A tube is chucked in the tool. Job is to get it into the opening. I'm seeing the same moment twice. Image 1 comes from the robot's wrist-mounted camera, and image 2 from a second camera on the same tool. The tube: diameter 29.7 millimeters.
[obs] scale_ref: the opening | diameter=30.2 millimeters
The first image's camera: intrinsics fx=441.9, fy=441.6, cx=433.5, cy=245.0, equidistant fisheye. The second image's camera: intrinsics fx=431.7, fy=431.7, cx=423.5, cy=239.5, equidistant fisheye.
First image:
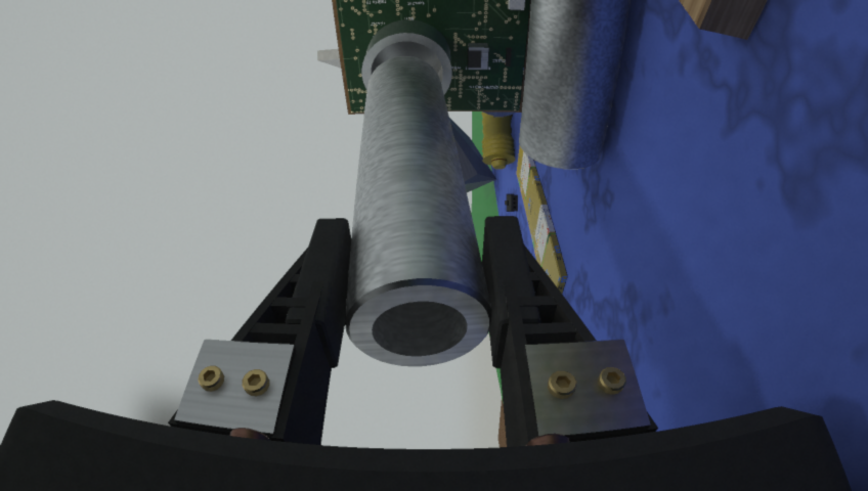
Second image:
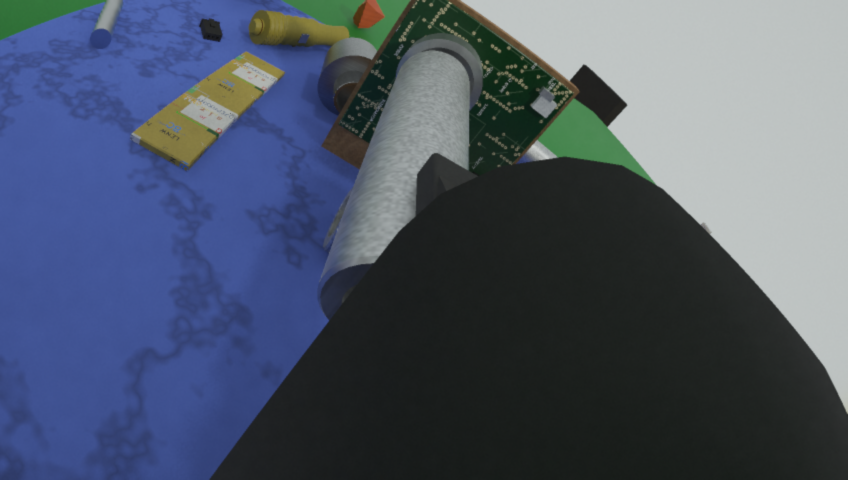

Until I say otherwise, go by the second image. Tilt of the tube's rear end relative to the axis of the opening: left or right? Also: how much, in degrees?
right, 3 degrees
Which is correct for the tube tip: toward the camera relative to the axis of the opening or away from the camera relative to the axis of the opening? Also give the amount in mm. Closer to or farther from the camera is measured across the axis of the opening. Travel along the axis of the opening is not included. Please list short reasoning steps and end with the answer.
The second image: tip at [433, 84], opening at [438, 81]
The first image: tip at [404, 90], opening at [406, 74]
Let g be the gap along the axis, d the offset away from the second image's camera, and s the offset to the right in the second image
s ≈ -1.8 mm
In the second image it looks 2.1 mm out along the axis: 0.28 g + 0.96 d + 0.02 s = 2.1
In the first image it looks 6.7 mm out along the axis: 0.45 g - 0.36 d - 0.82 s = 6.7
Solving: g = 10.9 mm, d = -0.9 mm
=> toward, 0.9 mm
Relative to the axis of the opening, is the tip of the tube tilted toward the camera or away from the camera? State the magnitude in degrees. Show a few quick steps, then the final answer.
If it were straight, the tube would be seen about 17° from end-on
It's seen about 23° from end-on
Its rear end leans 23 - 17 = 6° away from the camera, so its tip points toward the camera
=> toward, 6 degrees
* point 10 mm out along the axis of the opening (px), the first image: [405, 84]
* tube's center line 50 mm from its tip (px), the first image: [408, 155]
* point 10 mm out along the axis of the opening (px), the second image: [436, 87]
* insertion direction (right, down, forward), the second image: [0.12, -0.59, 0.80]
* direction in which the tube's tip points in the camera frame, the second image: [0.09, -0.68, 0.73]
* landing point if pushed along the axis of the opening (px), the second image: [435, 77]
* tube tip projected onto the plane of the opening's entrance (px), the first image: [406, 78]
